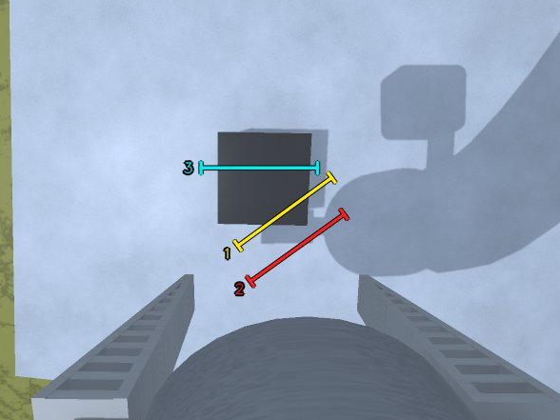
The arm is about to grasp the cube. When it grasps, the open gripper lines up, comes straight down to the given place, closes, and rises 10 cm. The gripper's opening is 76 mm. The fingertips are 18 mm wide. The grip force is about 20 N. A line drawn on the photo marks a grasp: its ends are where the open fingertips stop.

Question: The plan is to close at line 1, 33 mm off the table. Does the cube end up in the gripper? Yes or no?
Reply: No
